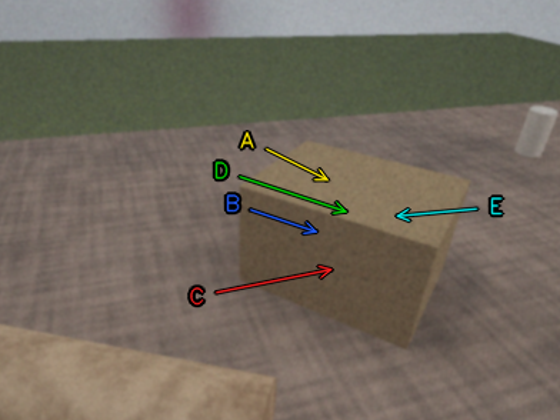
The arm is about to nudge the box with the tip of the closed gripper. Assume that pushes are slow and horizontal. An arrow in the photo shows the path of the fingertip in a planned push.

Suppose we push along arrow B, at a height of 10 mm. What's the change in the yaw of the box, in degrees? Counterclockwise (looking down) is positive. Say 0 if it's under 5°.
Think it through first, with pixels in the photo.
The push goes from [250, 209] to [315, 231].
In the photo, it goes mostly right.
The center of mass is at [350, 232]. Projected to the push's height, it's at [346, 259].
The push's line passes above the center of mass.
Pushing right, above the center of mass, turns it clockwise.
Answer: -8
